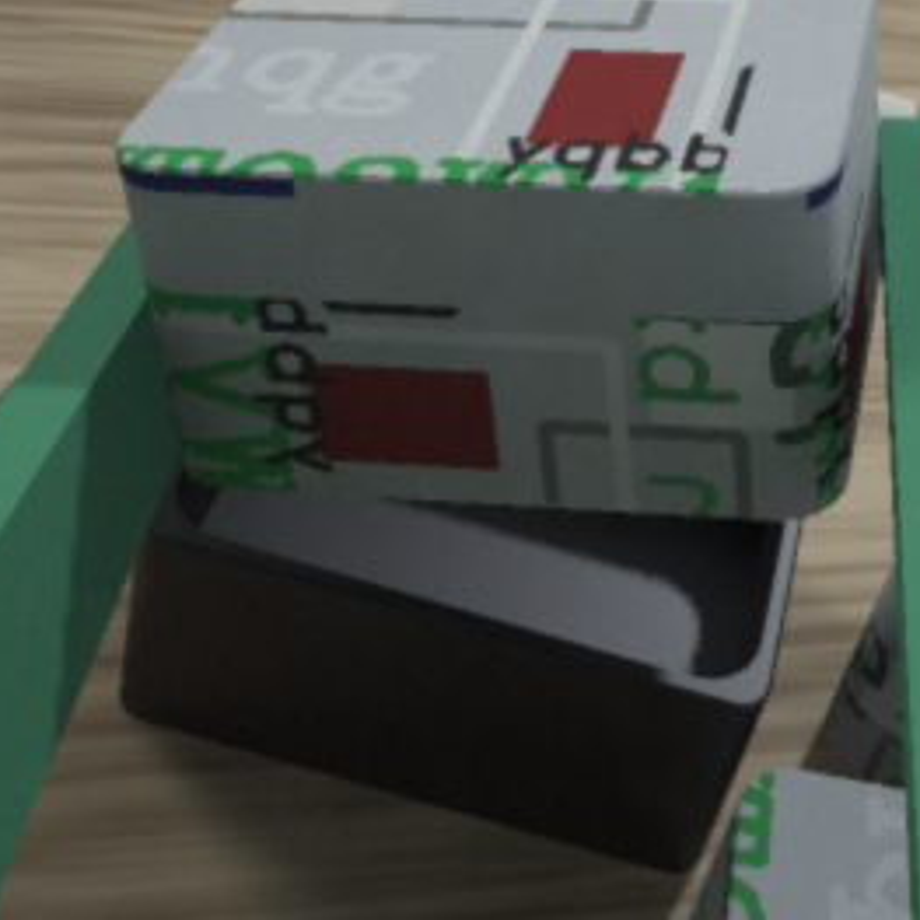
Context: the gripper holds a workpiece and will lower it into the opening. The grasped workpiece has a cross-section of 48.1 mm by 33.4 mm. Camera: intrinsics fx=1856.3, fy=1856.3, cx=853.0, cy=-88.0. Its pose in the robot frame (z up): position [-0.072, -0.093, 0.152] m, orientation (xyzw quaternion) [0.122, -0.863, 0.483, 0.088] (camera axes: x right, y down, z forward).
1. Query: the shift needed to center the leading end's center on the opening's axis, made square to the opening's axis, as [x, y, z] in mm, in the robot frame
[1.8, -7.9, 0.0]
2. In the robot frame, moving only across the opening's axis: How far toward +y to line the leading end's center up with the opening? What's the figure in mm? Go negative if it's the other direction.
-7.9
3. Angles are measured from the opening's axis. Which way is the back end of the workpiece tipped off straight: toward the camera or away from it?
The back end is tipped away from the camera.
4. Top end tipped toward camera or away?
away
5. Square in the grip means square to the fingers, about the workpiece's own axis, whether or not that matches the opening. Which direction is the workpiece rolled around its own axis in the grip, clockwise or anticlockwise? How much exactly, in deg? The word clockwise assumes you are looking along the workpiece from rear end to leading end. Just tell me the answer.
7° clockwise
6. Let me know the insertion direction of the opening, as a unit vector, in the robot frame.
[0.00, 0.00, -1.00]
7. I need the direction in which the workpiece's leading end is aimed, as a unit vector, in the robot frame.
[-0.30, 0.10, -0.95]
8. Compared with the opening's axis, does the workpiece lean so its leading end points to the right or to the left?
Right
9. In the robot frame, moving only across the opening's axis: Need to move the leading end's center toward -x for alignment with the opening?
No
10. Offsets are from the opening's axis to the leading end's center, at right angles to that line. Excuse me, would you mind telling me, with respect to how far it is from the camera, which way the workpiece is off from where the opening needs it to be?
Too near the camera
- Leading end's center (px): (556,353)
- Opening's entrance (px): (515,444)
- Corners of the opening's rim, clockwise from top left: (316,233), (814,382), (752,694), (154,518)
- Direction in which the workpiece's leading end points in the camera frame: [0.02, 0.91, 0.42]
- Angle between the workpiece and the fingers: 90°
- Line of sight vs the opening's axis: 41°
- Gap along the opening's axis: 20.3 mm
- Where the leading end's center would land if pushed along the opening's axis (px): (510,521)
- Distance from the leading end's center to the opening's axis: 8.1 mm
